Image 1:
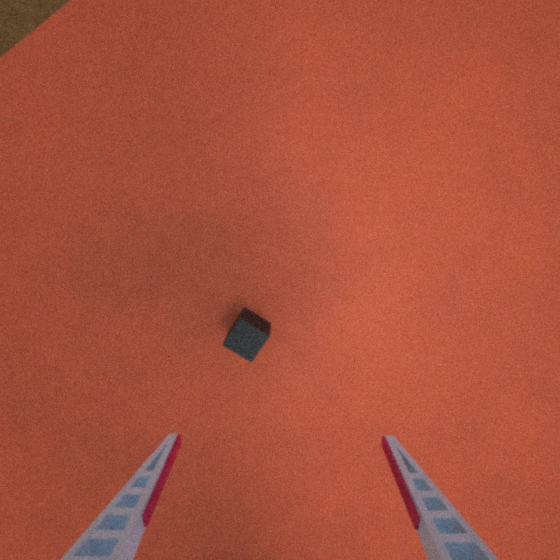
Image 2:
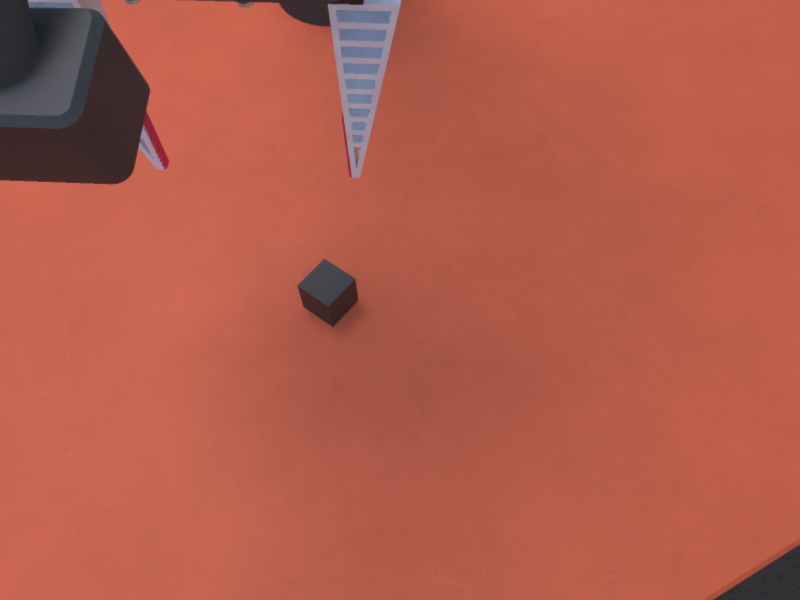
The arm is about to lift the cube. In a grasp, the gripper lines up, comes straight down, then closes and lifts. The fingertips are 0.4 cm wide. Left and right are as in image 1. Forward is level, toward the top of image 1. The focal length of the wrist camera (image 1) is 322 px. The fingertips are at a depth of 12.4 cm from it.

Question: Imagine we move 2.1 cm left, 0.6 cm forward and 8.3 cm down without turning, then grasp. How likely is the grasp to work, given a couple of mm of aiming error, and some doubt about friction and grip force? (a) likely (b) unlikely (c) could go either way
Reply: a
